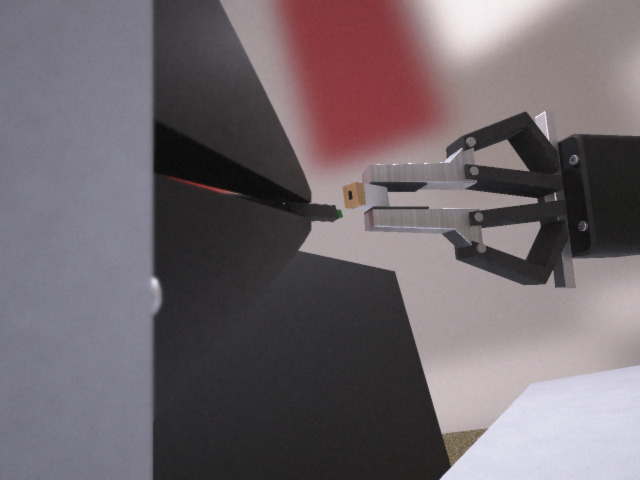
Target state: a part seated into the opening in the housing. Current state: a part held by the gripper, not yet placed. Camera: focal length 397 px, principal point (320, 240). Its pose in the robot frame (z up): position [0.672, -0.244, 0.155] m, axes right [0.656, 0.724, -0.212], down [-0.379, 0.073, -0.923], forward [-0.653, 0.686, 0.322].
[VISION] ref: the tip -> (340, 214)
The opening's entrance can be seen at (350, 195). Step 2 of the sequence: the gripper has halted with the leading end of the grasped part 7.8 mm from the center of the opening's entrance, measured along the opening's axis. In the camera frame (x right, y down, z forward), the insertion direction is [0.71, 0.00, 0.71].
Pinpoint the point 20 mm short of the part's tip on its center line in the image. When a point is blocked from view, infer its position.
(307, 211)
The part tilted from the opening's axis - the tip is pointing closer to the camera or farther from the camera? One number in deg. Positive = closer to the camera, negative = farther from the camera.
0
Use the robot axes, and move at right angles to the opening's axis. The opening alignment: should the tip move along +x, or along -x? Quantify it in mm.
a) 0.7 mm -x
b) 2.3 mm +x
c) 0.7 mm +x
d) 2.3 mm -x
b
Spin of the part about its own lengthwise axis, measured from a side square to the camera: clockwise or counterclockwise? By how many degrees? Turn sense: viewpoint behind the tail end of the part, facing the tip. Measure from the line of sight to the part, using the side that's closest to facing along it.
Hard to tell from this view: somewhere between 5° counterclockwise and 44° counterclockwise. A closer look or another angle would help.
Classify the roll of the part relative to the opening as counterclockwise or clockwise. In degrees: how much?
Hard to tell from this view: probably between 16° clockwise and 23° counterclockwise. I'd look again from closer, or from another side.
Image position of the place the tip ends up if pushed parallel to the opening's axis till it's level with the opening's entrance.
(352, 214)
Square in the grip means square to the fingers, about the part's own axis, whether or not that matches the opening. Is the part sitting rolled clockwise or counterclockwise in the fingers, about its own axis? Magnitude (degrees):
Unclear from this view: probably between 5° clockwise and 33° counterclockwise. I'd look again from closer, or from another side.
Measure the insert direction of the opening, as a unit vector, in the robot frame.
[0.00, 1.00, 0.08]
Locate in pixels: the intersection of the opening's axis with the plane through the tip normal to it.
(338, 193)
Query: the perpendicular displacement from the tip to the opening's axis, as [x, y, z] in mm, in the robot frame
[2.3, -0.7, 8.8]
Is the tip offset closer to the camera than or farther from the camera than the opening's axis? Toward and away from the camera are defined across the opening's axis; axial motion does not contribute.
closer
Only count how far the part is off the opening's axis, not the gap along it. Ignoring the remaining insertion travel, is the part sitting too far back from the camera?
No.
